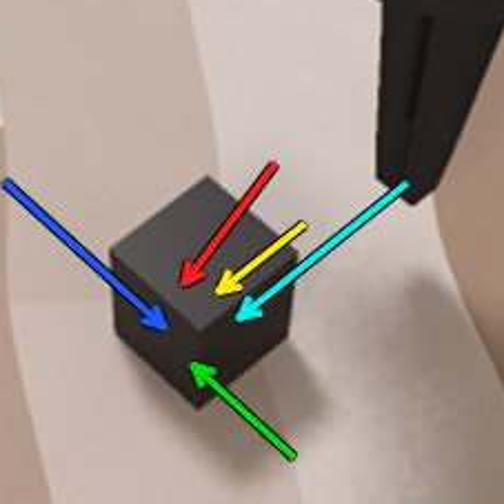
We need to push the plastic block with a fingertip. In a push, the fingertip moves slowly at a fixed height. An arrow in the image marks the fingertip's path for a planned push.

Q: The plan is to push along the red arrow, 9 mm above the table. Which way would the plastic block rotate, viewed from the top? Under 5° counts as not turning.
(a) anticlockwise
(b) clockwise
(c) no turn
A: a
